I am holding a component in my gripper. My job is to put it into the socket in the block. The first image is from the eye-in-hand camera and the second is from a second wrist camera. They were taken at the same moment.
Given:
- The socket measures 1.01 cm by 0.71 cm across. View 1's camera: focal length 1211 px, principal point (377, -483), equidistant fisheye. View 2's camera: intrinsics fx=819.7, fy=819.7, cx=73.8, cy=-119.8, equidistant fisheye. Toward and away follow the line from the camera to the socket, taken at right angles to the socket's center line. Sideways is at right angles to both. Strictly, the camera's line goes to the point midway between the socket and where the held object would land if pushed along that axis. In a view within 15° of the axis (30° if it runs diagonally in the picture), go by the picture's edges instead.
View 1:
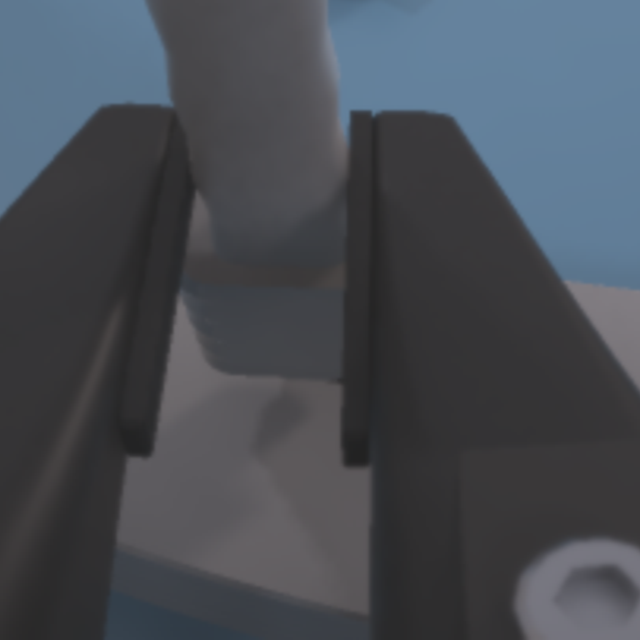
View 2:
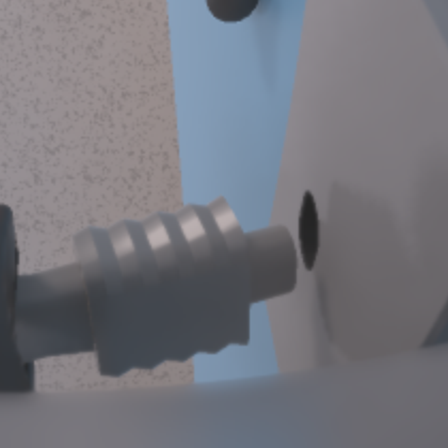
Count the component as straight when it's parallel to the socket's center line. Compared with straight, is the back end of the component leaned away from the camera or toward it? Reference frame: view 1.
Toward the camera
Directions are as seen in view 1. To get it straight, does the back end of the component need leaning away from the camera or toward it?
Away from the camera
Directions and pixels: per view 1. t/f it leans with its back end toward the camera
true
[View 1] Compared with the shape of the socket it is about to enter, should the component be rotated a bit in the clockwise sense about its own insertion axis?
Yes
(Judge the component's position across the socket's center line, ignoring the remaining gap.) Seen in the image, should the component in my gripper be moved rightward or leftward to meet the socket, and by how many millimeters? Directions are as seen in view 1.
Rightward, 1.2 mm
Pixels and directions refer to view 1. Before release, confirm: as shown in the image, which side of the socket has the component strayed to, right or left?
Left
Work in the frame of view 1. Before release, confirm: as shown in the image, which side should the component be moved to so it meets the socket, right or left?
Right
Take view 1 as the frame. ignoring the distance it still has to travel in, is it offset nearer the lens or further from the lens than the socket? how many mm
nearer the lens, 2.9 mm
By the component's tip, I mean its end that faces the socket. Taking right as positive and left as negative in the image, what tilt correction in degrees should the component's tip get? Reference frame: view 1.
-4°
